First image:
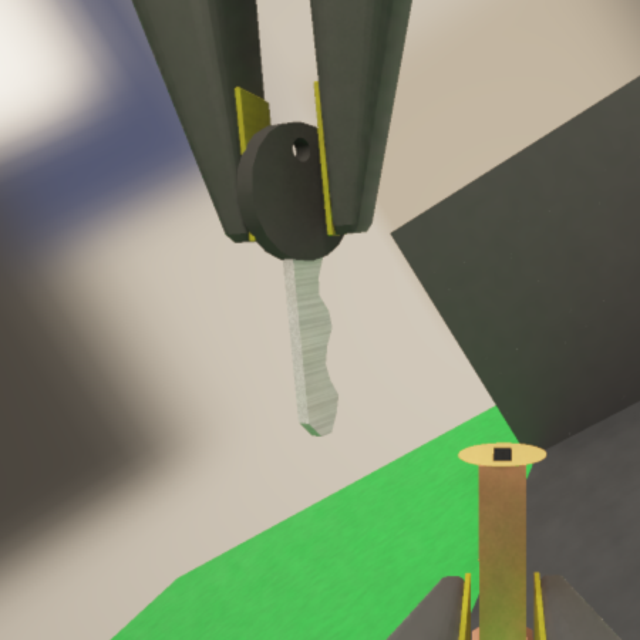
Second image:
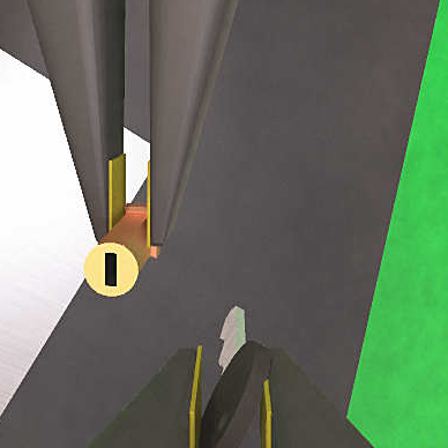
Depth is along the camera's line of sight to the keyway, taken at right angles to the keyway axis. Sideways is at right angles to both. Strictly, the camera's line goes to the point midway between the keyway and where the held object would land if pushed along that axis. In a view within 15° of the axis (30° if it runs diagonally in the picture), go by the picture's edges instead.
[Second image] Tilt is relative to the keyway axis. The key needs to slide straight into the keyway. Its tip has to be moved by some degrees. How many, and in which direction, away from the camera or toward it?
4 degrees, toward the camera.
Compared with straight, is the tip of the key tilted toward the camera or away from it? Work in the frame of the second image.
The tip is tilted 4° away from the camera.
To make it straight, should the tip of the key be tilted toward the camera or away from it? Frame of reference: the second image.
The tip should be tilted 4° toward the camera.
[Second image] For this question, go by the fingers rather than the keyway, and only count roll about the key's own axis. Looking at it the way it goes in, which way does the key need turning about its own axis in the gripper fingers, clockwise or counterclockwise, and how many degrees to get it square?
29° counterclockwise
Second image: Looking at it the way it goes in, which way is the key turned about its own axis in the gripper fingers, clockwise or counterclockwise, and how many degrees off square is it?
29° clockwise
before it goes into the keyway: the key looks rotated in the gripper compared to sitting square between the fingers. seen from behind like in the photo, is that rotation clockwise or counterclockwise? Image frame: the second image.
clockwise
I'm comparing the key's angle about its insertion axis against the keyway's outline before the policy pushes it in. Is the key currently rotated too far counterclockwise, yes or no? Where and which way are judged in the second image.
No.
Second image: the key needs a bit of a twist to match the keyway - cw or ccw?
ccw
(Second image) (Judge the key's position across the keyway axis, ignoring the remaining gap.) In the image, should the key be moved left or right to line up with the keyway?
Left
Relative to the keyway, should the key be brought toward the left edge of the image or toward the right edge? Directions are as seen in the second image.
It should be brought toward the left edge.
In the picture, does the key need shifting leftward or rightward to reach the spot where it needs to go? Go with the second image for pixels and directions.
It needs shifting leftward.
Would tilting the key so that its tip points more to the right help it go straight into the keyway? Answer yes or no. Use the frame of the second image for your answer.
yes
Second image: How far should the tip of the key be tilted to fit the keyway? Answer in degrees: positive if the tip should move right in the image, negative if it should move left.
+4°
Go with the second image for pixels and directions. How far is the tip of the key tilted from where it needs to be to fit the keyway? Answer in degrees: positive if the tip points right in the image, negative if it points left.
-4°
